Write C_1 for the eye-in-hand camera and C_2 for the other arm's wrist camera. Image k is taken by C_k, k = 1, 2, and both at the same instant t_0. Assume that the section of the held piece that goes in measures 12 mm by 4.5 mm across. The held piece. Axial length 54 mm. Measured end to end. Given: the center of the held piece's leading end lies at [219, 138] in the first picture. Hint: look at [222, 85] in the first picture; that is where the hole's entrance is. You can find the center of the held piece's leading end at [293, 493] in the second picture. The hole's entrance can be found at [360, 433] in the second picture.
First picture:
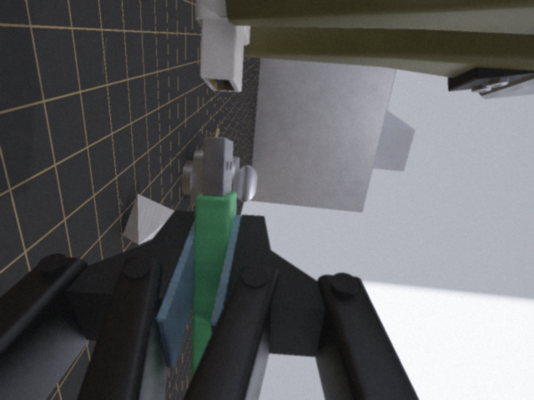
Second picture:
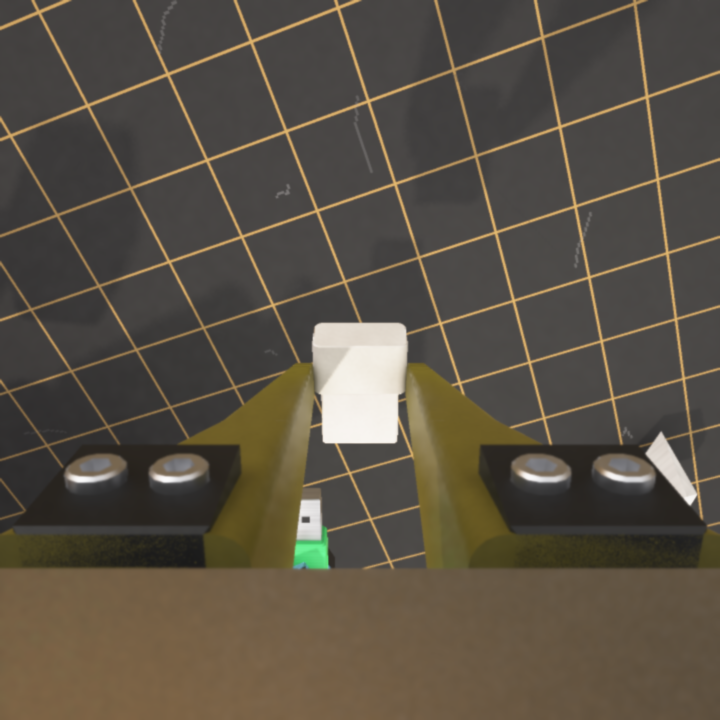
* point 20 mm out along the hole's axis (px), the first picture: [218, 163]
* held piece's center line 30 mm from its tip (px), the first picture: [215, 272]
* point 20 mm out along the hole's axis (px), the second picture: [360, 505]
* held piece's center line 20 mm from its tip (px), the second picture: [297, 560]
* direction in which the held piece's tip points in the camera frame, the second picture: [0.00, -0.89, -0.46]
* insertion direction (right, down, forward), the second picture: [0.00, -0.89, -0.47]
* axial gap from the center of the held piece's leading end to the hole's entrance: 14.6 mm
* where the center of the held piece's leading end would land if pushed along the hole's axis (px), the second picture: [290, 439]
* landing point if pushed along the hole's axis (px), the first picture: [222, 69]
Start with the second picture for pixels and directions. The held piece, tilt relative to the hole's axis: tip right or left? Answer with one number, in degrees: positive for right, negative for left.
0
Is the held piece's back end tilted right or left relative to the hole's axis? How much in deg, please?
0°
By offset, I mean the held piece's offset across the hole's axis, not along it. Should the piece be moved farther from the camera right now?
Yes
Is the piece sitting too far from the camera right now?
No
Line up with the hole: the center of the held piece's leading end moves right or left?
right
